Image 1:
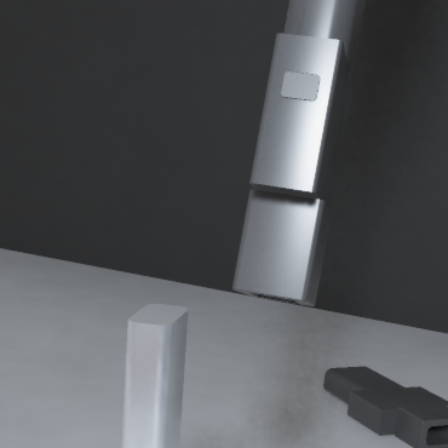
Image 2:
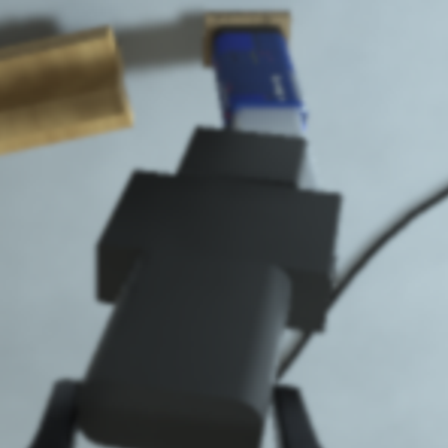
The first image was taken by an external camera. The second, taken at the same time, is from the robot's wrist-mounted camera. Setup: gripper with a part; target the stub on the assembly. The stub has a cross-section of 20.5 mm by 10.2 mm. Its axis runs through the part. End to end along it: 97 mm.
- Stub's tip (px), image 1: [159, 314]
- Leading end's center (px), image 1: [275, 298]
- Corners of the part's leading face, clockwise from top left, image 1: [231, 289], [306, 302], [315, 306], [248, 295]
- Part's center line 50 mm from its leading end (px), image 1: [313, 89]
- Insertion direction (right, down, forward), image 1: [-0.06, 0.97, 0.24]
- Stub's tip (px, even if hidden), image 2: [292, 238]
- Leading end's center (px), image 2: [248, 163]
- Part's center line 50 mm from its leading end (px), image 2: [214, 274]
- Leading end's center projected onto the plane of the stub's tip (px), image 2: [247, 155]
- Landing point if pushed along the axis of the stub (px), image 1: [273, 314]
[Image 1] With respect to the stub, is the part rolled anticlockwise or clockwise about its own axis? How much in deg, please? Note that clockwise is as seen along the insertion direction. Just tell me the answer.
0°
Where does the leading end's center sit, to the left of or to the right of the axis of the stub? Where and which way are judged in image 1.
Right
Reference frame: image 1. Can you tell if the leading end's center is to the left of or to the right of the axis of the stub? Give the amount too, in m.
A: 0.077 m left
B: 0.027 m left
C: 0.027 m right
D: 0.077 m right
C
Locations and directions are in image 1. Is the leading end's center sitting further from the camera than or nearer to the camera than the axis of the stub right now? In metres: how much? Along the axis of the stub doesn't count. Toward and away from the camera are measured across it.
Further, 0.008 m
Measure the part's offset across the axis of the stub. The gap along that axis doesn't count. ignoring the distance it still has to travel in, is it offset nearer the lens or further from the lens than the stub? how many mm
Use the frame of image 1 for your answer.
further from the lens, 8 mm
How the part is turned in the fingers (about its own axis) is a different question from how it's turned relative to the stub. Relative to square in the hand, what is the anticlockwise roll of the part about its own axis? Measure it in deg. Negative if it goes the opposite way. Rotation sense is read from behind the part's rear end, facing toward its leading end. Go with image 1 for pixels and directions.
0
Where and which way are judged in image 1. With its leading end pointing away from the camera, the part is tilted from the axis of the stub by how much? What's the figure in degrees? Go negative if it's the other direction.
-13
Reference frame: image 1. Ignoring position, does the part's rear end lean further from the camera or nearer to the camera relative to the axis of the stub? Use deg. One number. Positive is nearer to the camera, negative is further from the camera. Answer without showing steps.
-13
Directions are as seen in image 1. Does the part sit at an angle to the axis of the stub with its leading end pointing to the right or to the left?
Left
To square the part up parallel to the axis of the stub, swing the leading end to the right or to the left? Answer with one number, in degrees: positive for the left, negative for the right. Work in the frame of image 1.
-6
